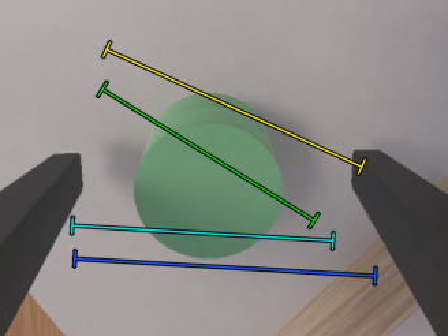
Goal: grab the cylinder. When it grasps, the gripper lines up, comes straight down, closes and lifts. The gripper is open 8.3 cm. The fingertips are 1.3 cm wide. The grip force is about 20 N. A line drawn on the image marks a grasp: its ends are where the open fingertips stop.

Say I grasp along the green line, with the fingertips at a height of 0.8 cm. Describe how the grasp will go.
It's held firmly, and lifts cleanly.
